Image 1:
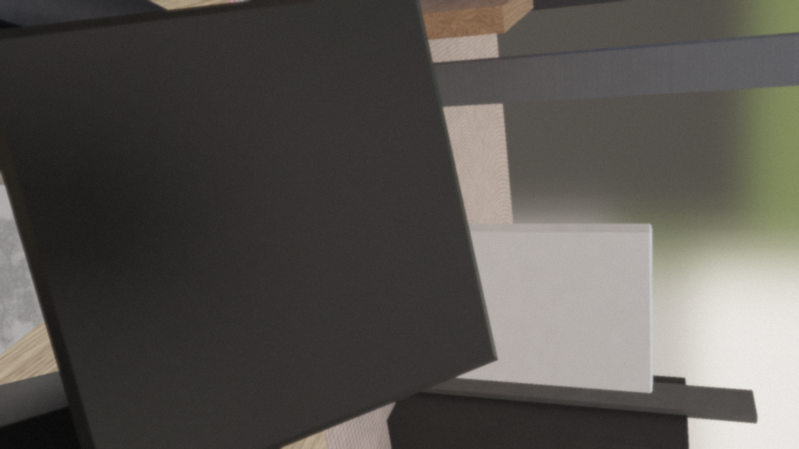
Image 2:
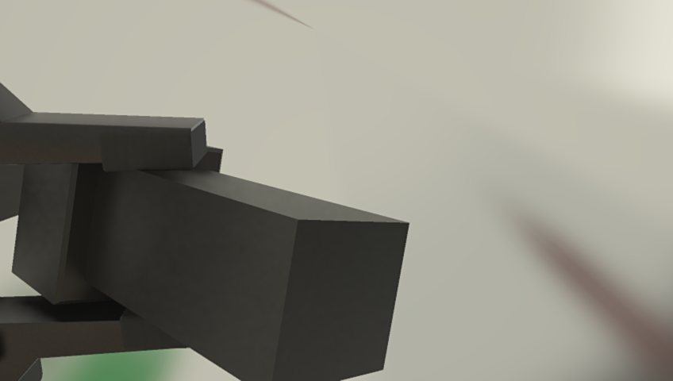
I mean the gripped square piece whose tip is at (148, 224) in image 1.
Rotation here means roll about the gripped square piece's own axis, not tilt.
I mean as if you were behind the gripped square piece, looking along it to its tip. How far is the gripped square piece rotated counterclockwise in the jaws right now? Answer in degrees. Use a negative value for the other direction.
+14.3

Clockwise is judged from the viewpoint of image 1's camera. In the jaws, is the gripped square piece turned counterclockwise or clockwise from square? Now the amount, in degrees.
14.3° counterclockwise

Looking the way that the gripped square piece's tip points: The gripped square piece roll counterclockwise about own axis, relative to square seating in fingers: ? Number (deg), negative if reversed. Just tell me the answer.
+14.3
